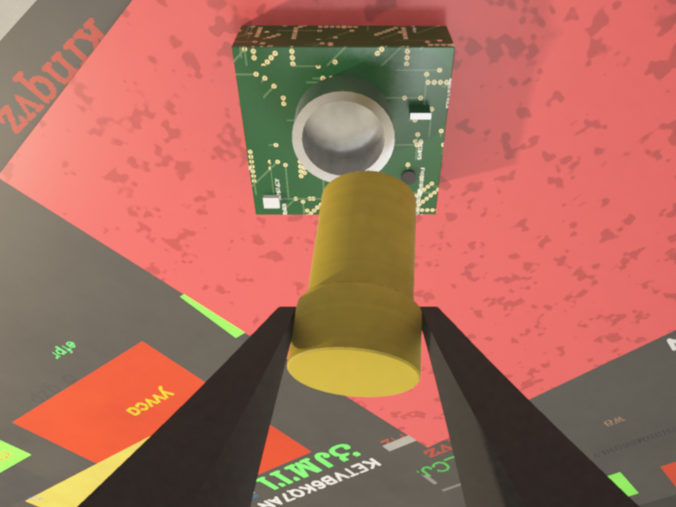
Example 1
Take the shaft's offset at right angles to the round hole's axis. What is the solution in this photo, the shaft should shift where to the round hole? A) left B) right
A

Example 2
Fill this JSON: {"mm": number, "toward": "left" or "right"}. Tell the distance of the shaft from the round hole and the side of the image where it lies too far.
{"mm": 9, "toward": "right"}

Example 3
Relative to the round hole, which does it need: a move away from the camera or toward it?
toward

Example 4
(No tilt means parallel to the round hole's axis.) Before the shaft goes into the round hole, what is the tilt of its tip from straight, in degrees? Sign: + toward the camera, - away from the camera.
+17°

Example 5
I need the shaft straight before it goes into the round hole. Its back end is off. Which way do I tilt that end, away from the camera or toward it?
Toward the camera.

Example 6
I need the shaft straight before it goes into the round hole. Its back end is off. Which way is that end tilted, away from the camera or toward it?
Away from the camera.

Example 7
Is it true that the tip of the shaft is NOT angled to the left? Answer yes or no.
yes
